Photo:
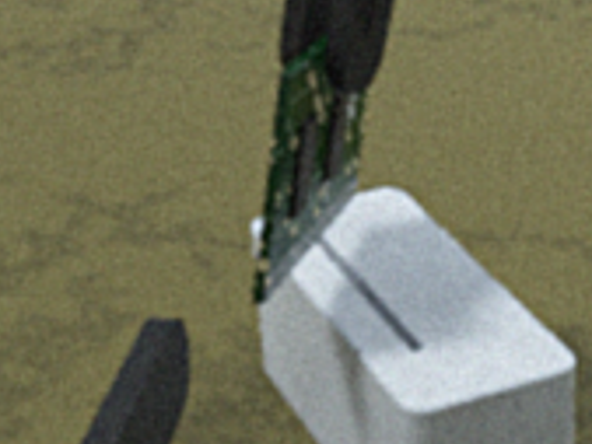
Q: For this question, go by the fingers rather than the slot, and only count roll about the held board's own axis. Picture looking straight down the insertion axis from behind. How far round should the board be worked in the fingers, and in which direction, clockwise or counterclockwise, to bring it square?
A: 13° clockwise
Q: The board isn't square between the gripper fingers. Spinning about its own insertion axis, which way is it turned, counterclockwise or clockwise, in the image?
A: counterclockwise
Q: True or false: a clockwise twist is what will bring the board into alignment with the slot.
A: False
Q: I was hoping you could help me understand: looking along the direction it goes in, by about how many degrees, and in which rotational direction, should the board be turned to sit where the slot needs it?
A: 40° counterclockwise
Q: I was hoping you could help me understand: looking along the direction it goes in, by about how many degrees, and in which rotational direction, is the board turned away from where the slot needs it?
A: 40° clockwise
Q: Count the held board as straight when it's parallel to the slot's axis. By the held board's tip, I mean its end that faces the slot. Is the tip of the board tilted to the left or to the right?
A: The tip is tilted to the left.
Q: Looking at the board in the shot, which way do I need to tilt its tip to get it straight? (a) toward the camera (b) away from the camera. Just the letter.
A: b
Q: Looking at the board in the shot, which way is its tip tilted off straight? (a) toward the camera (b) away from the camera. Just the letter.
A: a
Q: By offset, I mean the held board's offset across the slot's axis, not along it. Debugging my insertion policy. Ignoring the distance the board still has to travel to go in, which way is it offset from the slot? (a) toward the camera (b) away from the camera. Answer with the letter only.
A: a
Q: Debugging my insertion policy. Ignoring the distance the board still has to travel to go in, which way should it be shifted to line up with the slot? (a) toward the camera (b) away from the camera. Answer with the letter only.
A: b
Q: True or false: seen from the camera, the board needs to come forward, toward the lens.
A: False
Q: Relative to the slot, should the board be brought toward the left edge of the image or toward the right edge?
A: It should be brought toward the right edge.
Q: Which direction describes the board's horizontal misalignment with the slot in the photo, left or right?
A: Left
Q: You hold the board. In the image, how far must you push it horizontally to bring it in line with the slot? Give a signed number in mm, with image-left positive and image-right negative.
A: -7 mm
